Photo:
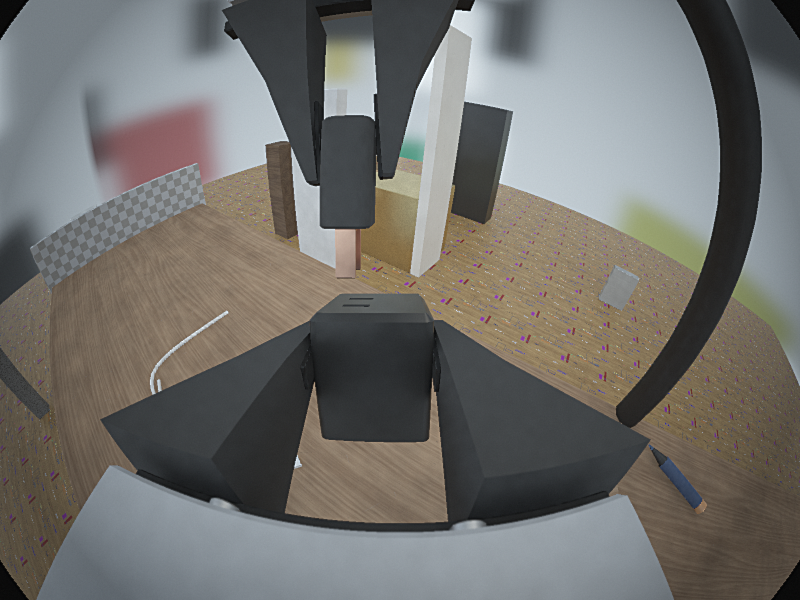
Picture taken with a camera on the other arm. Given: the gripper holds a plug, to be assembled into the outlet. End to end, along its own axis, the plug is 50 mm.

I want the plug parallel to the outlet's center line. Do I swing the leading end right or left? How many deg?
Right, 1 degree
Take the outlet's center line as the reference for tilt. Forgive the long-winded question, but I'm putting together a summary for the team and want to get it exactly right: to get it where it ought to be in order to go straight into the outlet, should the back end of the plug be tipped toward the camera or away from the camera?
Away
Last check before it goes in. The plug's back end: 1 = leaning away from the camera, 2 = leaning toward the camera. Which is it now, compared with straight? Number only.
2
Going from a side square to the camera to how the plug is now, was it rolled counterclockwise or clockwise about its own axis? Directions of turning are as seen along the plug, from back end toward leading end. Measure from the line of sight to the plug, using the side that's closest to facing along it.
Clockwise
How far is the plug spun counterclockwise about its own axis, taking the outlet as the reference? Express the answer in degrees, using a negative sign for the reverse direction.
1
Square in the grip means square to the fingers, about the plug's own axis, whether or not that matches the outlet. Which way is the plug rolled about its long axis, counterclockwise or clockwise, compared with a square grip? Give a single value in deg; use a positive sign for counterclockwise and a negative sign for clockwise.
0
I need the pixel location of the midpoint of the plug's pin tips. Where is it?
(349,273)
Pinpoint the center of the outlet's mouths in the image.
(358,301)
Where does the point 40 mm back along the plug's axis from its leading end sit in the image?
(350,153)
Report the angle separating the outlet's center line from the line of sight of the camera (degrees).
80 degrees
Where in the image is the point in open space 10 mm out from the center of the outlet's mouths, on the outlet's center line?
(358,271)
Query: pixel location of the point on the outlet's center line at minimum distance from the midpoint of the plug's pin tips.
(358,274)
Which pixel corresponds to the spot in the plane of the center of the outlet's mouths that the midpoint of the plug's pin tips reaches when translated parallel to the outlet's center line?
(349,300)
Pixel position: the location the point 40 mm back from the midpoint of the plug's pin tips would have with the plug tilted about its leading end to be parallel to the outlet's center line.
(349,157)
